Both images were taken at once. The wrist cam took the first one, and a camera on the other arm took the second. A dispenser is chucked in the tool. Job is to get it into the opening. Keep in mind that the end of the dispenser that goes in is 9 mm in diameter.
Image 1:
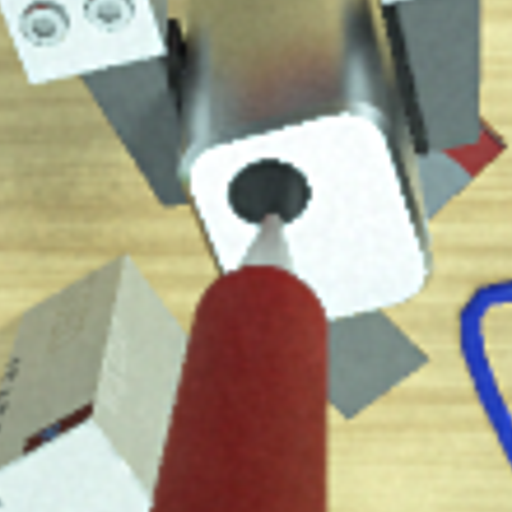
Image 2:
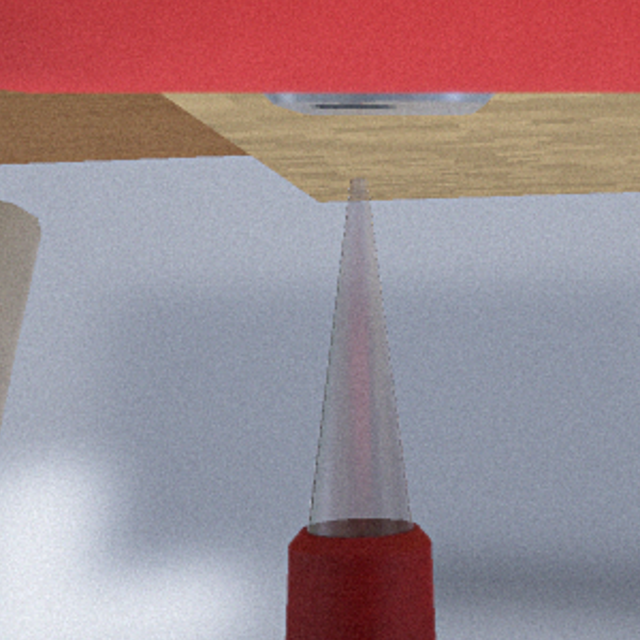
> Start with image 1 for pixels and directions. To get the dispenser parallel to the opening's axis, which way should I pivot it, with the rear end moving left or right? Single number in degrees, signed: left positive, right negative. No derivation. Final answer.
-3
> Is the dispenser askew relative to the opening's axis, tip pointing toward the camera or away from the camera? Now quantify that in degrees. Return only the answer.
Away, 18°
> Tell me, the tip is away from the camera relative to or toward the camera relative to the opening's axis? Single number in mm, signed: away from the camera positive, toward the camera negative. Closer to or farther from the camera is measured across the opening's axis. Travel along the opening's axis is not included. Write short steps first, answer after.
Image 1: tip at (272, 220), opening at (268, 193)
Image 2: tip at (358, 180), opening at (353, 106)
Let g be the gap along the axis, d the offset away from image 1's camera, and s the offset to the right in image 1
s ≈ 0.3 mm
In image 1 it looks 2.9 mm out along the axis: 0.58 g + 0.82 d = 2.9
In image 2 it looks 7.7 mm out along the axis: 1.0 g + 0.06 d + 0.01 s = 7.7
Solving: g = 7.8 mm, d = -2.0 mm
=> -2.0
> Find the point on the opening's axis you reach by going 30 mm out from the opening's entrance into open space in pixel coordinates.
(274, 373)
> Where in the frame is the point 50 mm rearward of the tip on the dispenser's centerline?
(250, 420)
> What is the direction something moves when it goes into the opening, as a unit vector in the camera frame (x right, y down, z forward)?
[0.03, -0.54, 0.84]
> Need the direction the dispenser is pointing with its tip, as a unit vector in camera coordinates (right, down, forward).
[0.10, -0.25, 0.96]
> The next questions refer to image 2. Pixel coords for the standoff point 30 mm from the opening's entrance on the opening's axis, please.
(351, 399)
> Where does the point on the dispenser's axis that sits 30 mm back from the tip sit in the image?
(360, 527)
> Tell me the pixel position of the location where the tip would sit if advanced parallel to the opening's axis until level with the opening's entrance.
(359, 105)
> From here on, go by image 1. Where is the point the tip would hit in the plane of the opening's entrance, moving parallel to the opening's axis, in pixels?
(271, 179)
